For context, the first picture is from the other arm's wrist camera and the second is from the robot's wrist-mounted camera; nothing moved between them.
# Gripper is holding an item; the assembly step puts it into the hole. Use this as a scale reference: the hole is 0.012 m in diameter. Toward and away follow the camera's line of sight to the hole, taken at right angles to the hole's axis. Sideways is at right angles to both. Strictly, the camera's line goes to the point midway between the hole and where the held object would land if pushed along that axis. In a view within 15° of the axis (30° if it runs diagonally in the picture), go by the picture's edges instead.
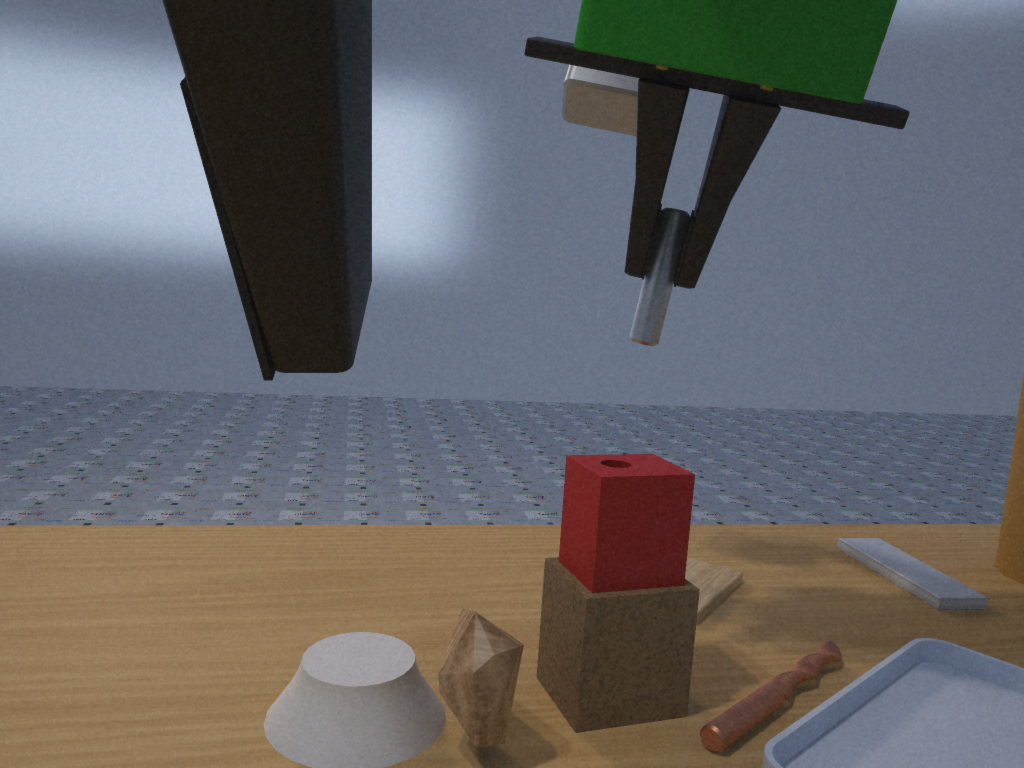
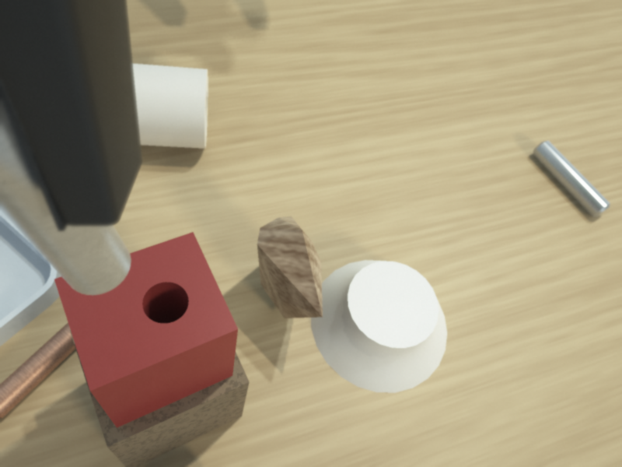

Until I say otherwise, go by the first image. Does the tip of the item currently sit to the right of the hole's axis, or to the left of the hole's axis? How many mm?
right, 6.4 mm

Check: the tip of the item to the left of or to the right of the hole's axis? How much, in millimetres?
right, 6.4 mm

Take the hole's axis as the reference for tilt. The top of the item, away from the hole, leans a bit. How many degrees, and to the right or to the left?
8.9° to the right

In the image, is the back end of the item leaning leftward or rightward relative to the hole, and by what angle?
Rightward, 8.9°

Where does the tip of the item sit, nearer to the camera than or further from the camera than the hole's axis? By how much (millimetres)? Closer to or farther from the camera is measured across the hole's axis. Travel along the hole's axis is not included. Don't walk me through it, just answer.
further, 13.6 mm
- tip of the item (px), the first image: x=643, y=343
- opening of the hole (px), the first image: x=616, y=463
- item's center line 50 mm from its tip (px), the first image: x=674, y=216
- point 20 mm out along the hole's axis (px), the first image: x=620, y=412
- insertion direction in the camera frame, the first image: [-0.06, 0.99, 0.14]
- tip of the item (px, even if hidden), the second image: x=100, y=268
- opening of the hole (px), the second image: x=165, y=302
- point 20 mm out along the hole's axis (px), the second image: x=159, y=268
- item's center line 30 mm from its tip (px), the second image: x=26, y=169
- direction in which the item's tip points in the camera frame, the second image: [0.00, 0.50, 0.87]
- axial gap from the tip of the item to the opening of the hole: 45.6 mm
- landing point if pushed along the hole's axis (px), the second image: x=131, y=350
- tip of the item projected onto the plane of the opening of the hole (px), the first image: x=633, y=457

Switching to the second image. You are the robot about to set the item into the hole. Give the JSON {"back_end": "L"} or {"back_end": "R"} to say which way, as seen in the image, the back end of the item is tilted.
{"back_end": "L"}

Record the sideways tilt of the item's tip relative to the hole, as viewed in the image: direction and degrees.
Right, 8.6°
